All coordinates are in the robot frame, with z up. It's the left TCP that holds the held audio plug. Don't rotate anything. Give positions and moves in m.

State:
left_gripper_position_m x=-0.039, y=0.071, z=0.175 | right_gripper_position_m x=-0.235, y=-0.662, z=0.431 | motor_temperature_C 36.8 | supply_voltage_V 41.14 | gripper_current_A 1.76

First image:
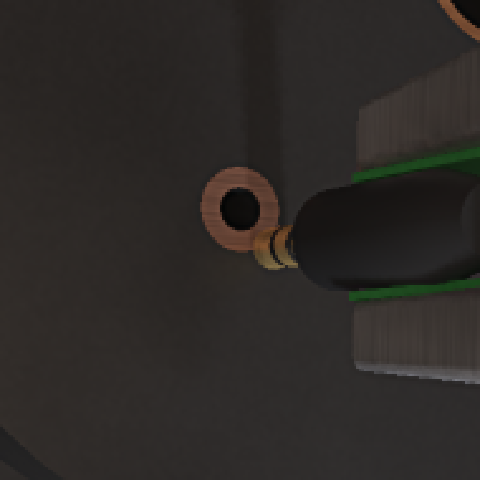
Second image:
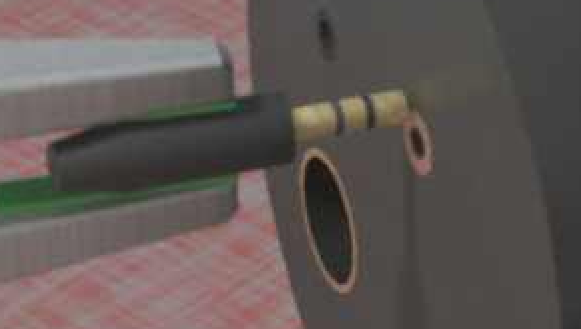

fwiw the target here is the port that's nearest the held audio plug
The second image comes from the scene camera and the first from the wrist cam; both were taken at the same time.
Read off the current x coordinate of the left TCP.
-0.039 m
